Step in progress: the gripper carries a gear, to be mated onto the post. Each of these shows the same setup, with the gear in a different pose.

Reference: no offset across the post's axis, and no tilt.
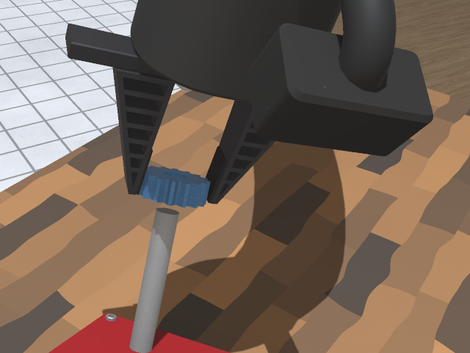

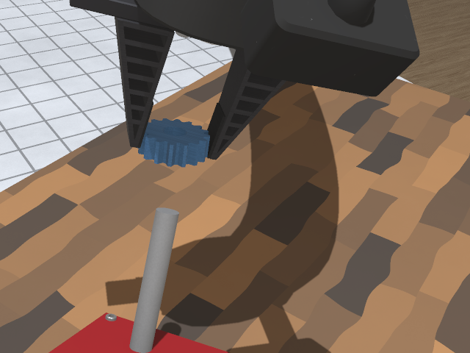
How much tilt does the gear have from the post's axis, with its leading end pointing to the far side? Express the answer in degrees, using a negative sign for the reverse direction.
15

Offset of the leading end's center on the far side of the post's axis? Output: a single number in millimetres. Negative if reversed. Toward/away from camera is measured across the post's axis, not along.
11.0

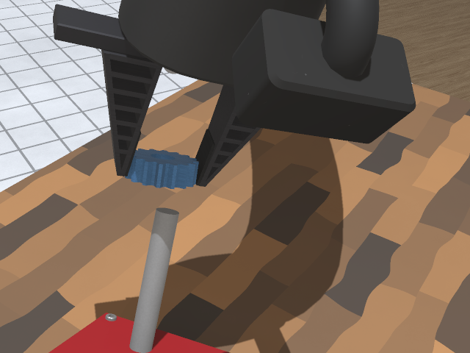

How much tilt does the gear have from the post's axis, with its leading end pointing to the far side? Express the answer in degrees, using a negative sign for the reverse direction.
2

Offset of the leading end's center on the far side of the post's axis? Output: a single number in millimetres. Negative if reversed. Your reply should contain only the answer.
2.9

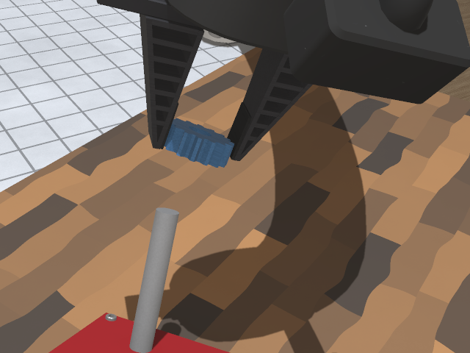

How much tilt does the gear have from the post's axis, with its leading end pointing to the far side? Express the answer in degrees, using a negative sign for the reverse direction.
4

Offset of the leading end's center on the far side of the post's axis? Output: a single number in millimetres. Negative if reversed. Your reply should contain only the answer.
1.0

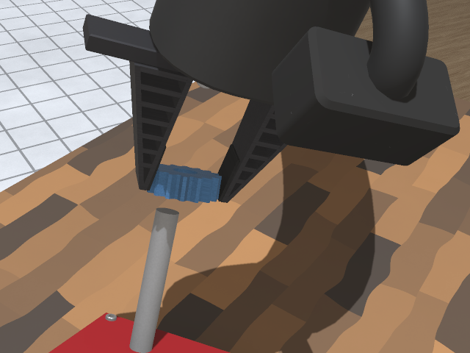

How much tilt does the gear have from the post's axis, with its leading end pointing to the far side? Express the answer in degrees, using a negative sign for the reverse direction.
-1

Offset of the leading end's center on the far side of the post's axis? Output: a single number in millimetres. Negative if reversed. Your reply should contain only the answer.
-3.8

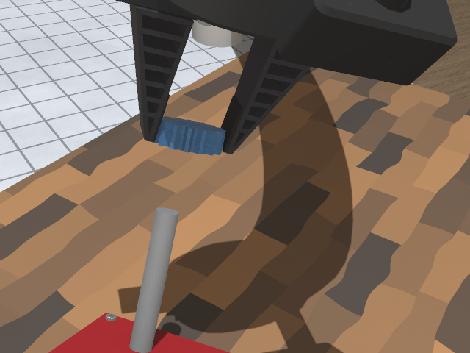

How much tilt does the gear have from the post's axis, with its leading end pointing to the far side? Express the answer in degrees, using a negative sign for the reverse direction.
1

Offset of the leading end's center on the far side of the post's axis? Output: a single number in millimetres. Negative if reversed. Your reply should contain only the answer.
3.1

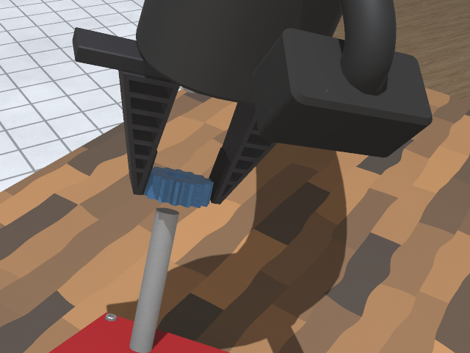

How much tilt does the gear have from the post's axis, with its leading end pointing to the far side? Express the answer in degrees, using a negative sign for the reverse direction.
0

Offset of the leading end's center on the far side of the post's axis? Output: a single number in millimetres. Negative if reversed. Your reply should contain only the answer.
4.4

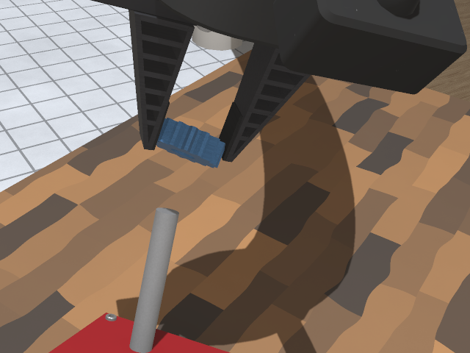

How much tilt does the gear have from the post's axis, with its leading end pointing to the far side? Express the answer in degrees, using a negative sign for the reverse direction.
-15

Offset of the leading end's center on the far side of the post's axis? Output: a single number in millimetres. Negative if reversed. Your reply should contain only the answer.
-5.0
